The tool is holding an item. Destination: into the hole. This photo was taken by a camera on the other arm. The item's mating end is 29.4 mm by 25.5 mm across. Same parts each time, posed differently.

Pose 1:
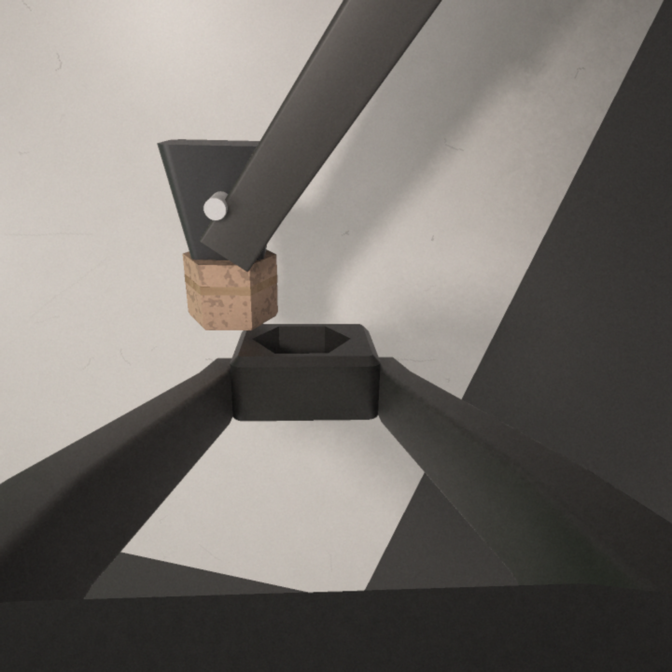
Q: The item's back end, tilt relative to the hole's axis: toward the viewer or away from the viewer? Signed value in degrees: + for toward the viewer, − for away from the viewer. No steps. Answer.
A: 6
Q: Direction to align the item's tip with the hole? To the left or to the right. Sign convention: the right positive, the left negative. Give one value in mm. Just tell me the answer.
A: 21.5
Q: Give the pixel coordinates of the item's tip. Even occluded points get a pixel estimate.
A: [233, 316]
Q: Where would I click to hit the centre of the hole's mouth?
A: [301, 338]
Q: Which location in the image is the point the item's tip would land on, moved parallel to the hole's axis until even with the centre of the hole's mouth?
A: [234, 325]
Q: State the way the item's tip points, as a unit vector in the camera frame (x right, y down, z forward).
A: [-0.02, 0.91, 0.41]

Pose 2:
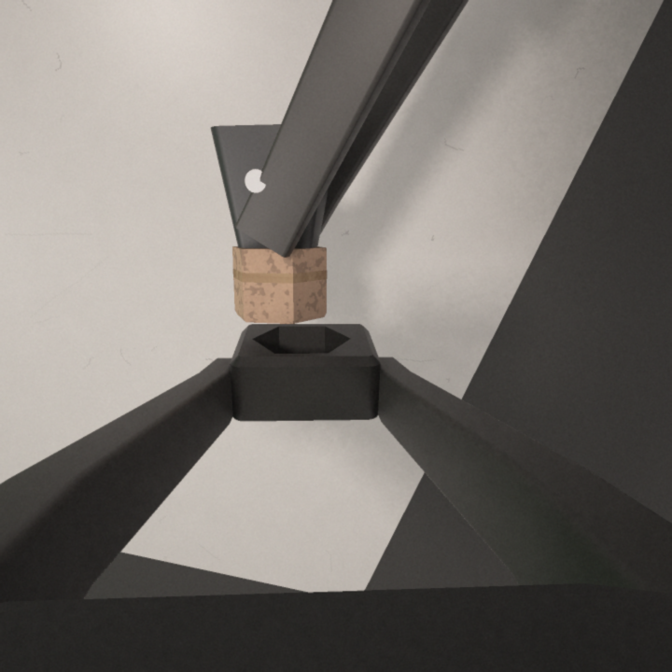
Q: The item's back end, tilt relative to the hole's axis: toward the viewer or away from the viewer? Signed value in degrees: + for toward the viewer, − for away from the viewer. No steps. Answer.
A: -6
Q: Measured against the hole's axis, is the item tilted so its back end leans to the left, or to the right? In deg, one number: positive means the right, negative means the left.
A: 0
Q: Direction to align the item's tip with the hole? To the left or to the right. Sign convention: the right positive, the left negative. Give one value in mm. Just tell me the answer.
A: 6.6
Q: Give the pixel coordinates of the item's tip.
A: [280, 315]
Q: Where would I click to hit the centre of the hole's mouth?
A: [301, 338]
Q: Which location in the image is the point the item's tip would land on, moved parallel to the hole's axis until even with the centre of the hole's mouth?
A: [280, 336]
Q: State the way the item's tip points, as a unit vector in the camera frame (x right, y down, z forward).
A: [0.00, 0.98, 0.22]
